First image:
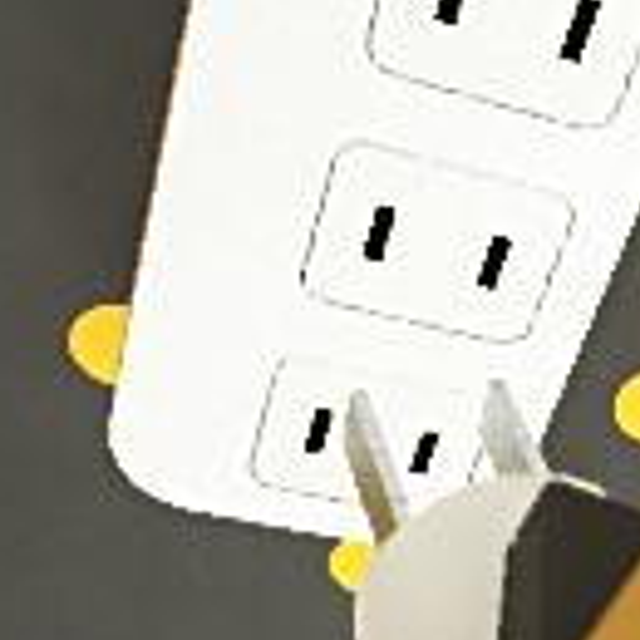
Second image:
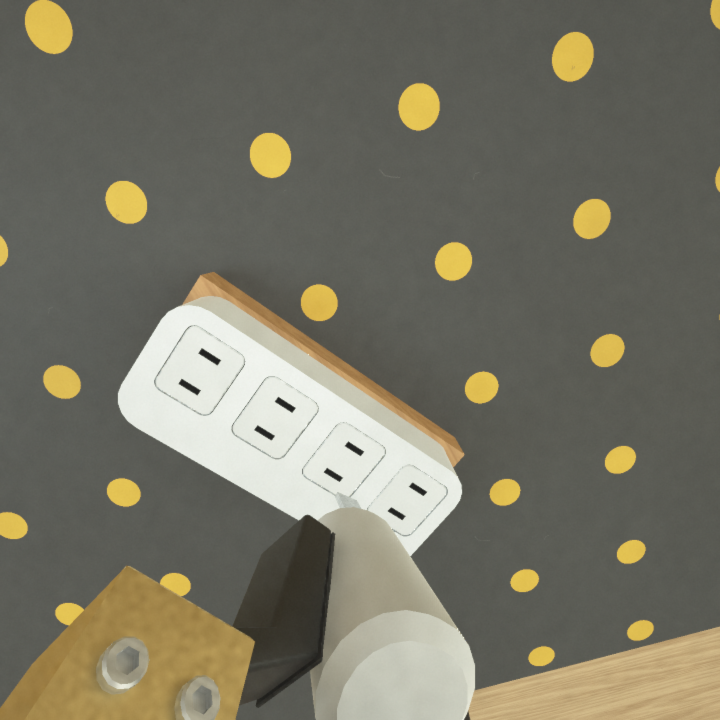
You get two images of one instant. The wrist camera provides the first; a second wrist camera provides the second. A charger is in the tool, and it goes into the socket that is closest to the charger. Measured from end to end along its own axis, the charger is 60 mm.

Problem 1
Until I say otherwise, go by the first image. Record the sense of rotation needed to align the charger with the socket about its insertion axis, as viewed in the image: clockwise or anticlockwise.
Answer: clockwise

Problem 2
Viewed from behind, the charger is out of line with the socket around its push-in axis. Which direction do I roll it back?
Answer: Clockwise

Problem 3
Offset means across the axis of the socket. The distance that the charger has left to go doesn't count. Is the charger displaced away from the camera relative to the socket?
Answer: No

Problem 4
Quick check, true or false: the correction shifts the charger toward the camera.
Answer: False

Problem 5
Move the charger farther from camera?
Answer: Yes

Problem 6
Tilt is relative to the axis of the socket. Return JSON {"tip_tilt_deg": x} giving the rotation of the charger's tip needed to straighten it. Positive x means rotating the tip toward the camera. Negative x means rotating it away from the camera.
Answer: {"tip_tilt_deg": -4}

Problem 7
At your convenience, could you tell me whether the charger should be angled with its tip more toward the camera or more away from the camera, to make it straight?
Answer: Away

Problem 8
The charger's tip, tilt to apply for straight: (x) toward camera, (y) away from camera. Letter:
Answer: y

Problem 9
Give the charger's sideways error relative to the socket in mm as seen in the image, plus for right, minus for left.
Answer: -0.8 mm

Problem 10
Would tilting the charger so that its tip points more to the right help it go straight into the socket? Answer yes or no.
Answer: yes

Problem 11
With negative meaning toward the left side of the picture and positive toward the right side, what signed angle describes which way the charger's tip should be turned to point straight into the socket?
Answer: +17°

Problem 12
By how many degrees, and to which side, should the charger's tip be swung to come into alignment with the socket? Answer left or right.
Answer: 17 degrees, right

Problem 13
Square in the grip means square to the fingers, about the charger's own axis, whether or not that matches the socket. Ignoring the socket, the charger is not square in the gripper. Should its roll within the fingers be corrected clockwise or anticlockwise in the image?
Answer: Clockwise

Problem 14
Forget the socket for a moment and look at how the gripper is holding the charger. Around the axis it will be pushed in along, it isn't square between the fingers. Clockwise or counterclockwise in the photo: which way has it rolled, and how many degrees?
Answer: counterclockwise, 13 degrees
